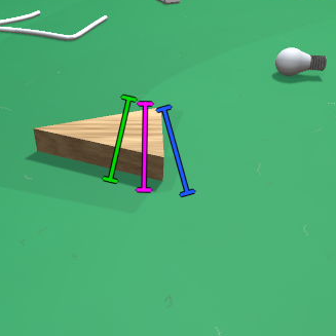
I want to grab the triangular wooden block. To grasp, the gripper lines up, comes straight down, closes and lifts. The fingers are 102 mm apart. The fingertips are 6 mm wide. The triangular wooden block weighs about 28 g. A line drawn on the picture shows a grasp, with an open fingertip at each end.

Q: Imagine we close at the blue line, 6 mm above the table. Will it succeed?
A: No
